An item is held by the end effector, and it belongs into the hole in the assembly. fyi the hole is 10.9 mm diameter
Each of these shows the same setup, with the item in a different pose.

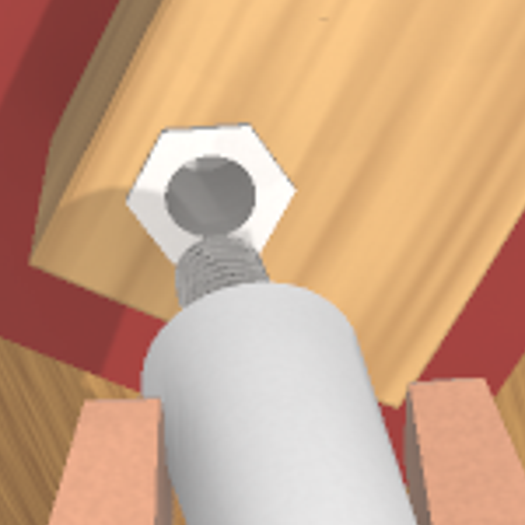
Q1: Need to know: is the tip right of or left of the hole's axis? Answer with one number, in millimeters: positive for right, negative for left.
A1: 0
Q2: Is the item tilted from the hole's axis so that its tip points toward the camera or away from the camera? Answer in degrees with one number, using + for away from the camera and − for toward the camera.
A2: -2
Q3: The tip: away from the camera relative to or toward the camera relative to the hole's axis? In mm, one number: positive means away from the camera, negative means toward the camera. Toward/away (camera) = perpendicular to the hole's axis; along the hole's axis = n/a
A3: 2

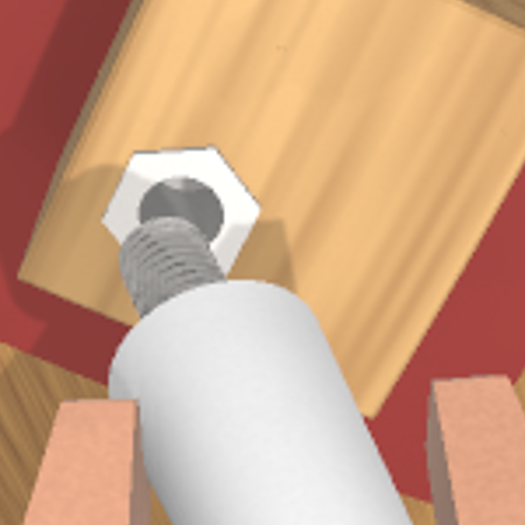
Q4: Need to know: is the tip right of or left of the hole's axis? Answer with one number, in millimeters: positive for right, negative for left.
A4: -2
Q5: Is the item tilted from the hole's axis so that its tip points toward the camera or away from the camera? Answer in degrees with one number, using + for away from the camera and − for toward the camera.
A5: -6
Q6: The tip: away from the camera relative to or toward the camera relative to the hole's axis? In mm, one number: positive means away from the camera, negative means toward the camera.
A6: -7

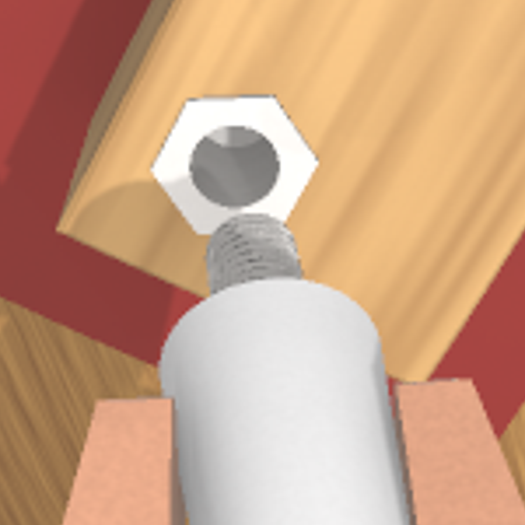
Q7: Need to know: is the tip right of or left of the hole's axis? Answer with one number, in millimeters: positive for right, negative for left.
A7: 2
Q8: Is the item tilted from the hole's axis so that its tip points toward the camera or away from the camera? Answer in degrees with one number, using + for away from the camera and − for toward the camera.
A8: -8
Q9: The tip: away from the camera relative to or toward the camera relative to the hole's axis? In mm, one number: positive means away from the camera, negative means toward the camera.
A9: 2

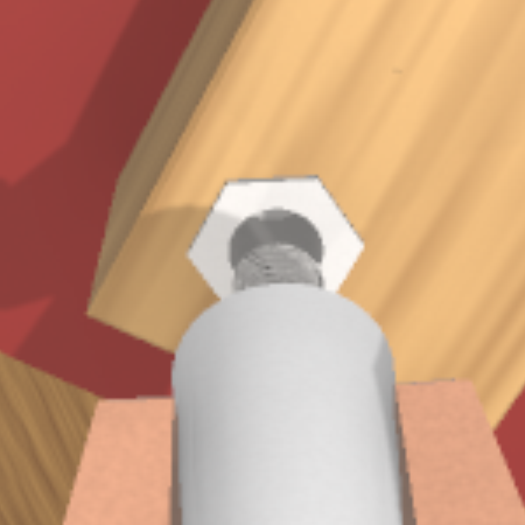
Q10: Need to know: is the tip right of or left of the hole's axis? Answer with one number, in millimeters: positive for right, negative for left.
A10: 0
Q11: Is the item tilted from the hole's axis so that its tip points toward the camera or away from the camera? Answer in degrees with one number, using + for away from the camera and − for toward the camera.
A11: 0
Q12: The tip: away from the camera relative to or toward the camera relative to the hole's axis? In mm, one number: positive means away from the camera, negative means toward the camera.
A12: 0

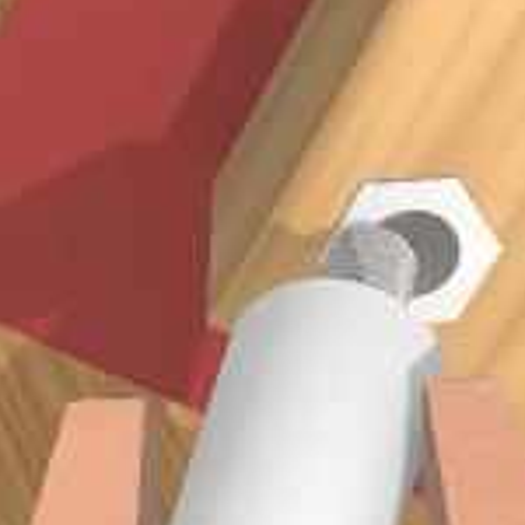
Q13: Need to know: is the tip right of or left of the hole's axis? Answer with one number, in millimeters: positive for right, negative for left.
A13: -4
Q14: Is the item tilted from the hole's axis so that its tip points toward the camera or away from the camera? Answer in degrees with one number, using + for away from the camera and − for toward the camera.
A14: -1

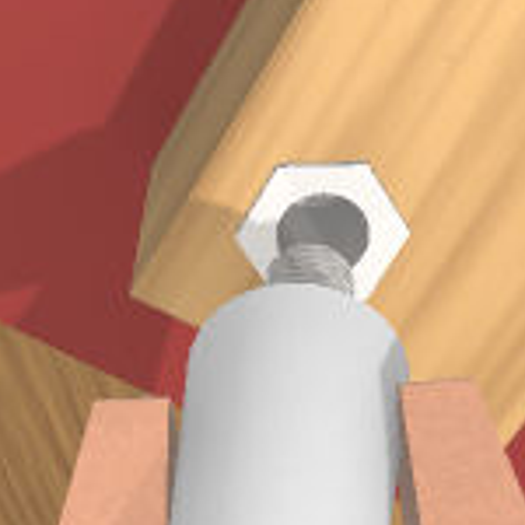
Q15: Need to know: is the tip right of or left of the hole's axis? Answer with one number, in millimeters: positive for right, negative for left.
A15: -2
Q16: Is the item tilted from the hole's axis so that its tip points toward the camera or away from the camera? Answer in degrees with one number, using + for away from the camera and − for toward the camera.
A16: 1
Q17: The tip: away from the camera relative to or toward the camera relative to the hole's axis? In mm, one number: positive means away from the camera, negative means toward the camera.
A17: 1

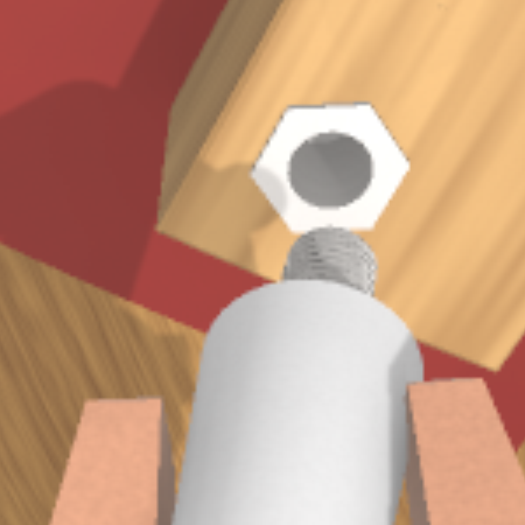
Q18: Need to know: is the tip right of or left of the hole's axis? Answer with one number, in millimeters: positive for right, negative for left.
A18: -1
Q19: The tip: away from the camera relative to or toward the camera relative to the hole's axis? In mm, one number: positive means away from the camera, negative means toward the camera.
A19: -1

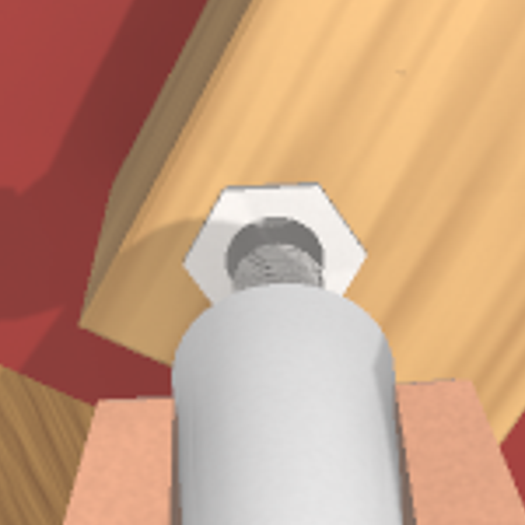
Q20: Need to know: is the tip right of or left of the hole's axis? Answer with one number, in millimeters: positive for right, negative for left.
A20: 0
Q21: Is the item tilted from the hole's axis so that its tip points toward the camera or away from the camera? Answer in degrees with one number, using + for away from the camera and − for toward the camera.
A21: 0
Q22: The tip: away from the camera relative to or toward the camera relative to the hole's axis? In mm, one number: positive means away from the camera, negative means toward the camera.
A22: 1
